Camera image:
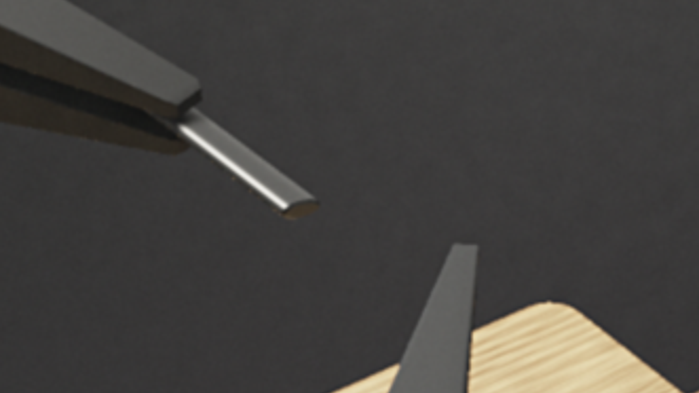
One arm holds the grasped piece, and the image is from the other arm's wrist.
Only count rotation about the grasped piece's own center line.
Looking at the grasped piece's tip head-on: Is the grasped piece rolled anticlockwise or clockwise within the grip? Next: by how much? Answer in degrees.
clockwise, 20°

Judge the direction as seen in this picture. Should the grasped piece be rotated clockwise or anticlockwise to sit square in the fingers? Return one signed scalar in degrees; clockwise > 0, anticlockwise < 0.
-20

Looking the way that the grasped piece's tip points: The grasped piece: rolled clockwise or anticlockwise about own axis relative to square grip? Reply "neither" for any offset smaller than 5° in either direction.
anticlockwise

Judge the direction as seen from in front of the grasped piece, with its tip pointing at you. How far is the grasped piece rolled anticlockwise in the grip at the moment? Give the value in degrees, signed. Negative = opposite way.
-20
